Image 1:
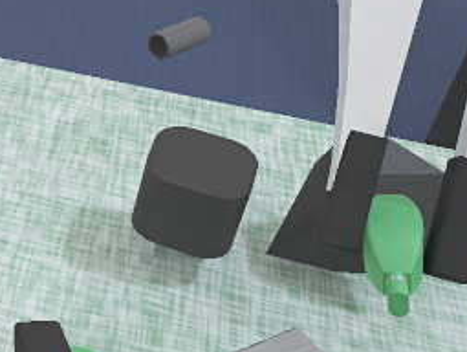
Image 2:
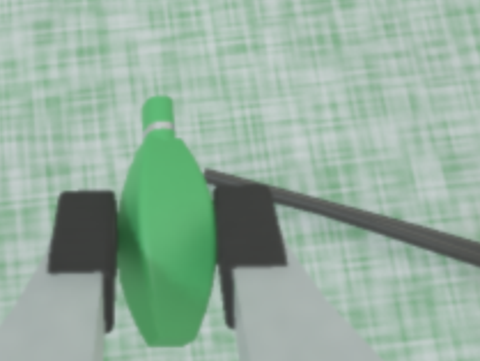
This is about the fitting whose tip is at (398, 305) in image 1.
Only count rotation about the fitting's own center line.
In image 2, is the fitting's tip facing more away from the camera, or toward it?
away
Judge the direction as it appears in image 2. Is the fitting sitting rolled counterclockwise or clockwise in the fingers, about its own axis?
clockwise
